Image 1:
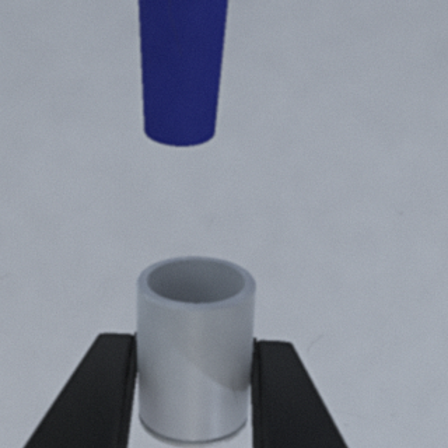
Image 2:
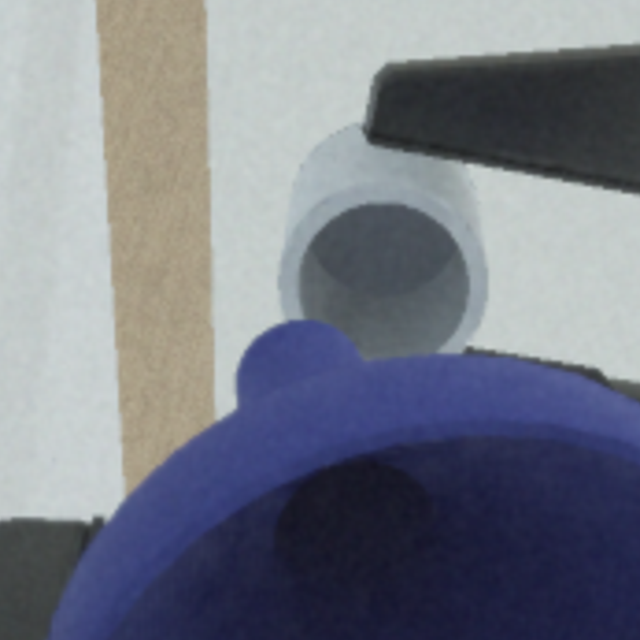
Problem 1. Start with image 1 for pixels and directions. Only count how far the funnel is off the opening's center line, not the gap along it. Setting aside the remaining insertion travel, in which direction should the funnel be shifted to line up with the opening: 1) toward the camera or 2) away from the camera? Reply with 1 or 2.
1
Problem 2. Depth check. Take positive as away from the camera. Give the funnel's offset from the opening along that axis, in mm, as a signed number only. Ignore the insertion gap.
+6.2
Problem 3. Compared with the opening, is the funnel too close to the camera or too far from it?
Too far
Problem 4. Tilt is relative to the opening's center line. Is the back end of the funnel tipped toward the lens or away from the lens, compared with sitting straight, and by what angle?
Toward the lens, 9°
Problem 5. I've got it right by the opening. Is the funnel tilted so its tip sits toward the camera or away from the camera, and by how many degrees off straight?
Tip away from the camera, 9°
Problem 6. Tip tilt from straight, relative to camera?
9° away from the camera.
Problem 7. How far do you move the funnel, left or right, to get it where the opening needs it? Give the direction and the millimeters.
2.8 mm right
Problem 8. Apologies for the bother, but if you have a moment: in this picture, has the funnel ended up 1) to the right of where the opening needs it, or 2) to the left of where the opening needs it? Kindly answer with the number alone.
2
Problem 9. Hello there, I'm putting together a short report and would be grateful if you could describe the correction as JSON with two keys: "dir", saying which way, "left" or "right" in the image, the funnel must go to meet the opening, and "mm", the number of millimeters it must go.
{"dir": "right", "mm": 2.8}
